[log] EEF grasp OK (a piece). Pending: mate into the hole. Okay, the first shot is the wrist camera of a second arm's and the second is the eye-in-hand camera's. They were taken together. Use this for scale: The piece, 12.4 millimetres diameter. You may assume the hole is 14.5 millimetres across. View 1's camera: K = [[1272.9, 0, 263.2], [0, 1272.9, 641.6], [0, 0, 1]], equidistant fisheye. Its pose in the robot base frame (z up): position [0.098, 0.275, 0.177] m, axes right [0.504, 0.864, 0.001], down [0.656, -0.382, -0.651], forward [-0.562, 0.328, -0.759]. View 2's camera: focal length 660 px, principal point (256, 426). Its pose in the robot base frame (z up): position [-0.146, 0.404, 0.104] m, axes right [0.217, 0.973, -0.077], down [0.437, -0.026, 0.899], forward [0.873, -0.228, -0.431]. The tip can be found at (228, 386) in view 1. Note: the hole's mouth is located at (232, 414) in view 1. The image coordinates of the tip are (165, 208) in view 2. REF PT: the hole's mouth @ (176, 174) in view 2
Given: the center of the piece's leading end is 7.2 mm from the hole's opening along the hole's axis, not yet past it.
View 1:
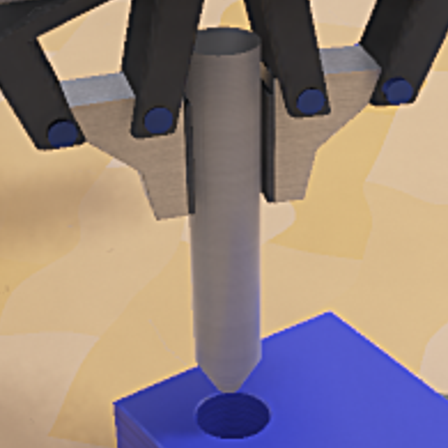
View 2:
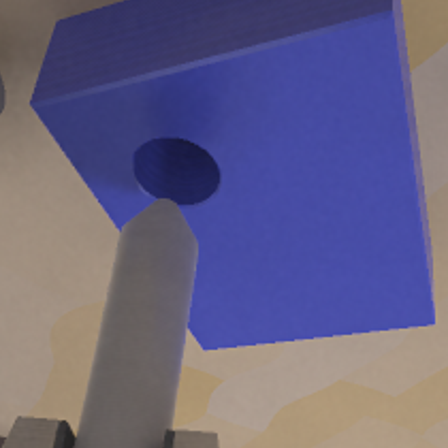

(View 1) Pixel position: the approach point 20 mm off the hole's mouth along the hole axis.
(231, 330)
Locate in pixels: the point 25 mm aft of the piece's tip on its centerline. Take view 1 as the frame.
(226, 276)
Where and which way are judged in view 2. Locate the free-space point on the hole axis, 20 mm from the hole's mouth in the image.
(159, 270)
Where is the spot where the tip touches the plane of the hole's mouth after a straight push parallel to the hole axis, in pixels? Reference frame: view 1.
(229, 415)
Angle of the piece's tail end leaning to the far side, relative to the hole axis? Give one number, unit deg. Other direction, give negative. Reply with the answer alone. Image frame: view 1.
0.0
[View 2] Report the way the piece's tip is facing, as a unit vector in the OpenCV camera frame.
[0.08, -0.90, 0.43]
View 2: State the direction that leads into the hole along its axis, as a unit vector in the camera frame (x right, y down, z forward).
[0.08, -0.90, 0.43]
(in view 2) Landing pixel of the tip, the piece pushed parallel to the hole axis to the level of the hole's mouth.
(171, 175)
